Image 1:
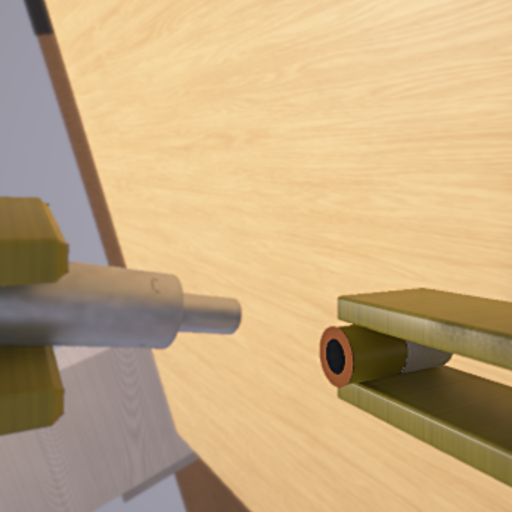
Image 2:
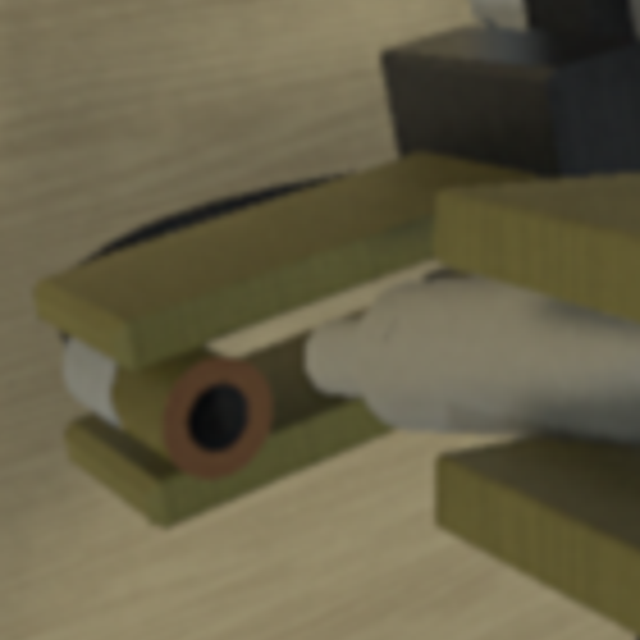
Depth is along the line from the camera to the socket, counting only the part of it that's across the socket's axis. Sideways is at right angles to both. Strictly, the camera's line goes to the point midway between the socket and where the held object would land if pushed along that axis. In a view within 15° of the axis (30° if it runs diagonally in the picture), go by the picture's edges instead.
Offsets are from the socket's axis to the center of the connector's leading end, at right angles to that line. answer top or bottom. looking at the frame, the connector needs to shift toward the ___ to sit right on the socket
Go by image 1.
bottom

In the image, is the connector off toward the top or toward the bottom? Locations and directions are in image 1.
Top

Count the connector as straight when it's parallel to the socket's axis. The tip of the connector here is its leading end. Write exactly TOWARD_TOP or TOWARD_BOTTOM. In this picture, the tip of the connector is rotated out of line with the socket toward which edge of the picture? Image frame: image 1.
TOWARD_BOTTOM

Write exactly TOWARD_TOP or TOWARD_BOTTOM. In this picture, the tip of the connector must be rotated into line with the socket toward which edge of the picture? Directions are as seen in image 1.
TOWARD_TOP

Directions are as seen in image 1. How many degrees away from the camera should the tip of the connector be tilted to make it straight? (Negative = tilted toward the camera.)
-9°

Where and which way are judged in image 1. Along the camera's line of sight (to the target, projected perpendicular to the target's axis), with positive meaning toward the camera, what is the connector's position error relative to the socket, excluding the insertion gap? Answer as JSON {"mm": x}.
{"mm": 4.2}
